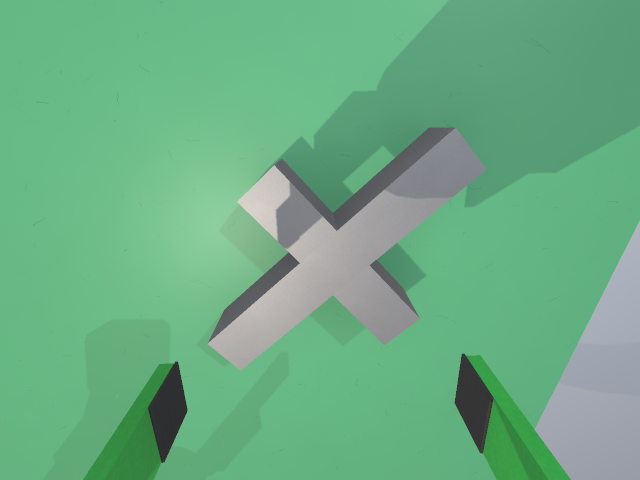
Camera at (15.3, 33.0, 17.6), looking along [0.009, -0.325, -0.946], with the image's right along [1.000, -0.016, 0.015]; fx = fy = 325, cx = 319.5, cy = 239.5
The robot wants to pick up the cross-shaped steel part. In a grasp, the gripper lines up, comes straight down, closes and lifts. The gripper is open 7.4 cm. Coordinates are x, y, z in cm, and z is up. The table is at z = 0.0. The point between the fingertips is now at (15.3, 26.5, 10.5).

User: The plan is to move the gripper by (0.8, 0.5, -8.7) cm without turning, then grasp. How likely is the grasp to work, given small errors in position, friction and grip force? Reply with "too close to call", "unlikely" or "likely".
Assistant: likely
